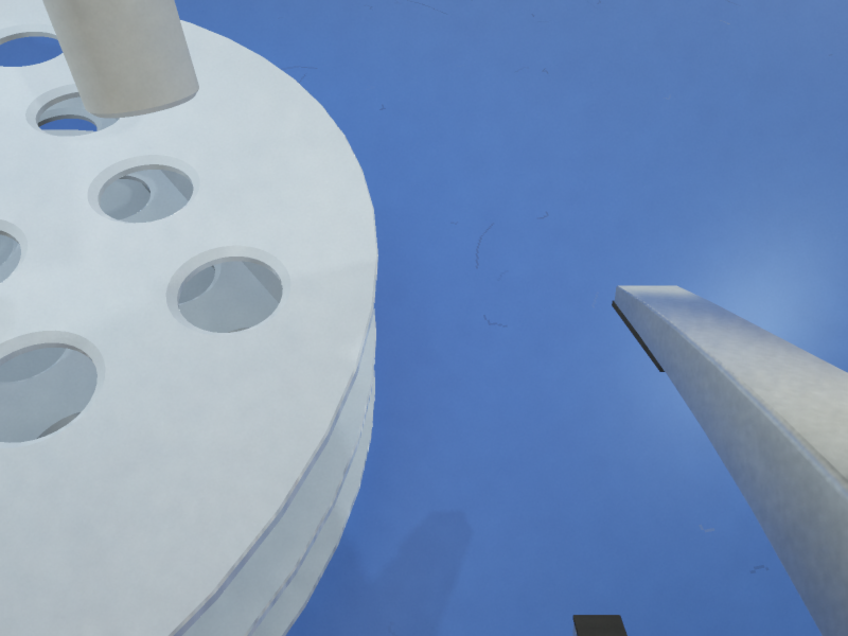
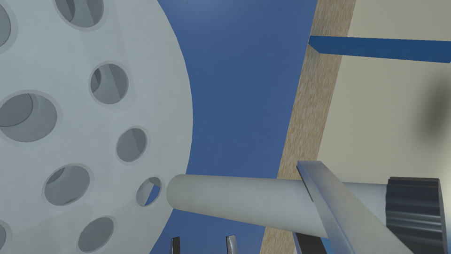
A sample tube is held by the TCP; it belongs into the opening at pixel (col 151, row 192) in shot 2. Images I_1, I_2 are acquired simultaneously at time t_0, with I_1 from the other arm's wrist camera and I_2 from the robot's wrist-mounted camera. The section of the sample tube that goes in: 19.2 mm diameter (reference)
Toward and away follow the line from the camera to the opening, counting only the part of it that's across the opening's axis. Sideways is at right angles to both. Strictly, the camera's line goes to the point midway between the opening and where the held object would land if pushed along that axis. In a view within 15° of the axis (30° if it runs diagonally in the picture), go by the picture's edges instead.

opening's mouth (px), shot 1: [229, 287]
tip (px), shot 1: [145, 103]
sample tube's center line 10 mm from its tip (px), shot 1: [124, 42]
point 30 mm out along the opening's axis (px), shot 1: [199, 166]
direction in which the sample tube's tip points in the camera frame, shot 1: [0.11, 0.83, 0.55]
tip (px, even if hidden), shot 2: [179, 191]
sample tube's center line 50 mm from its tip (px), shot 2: [252, 200]
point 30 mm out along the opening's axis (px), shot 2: [183, 211]
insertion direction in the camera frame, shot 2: [-0.80, -0.23, 0.55]
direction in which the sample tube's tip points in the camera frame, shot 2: [-0.75, 0.09, 0.66]
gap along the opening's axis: 0.0323 m
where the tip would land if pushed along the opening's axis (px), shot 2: [143, 172]
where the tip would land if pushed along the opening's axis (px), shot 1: [185, 237]
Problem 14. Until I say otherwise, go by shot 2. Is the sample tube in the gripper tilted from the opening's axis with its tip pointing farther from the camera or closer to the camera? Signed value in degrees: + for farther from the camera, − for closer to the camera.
16
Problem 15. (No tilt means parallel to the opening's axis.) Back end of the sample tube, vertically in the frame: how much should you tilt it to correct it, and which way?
12°, down
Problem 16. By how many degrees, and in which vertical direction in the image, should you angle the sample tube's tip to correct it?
12° up
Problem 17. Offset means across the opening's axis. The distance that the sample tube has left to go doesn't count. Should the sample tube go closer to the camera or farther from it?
Farther
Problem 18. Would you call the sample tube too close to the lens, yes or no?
Yes
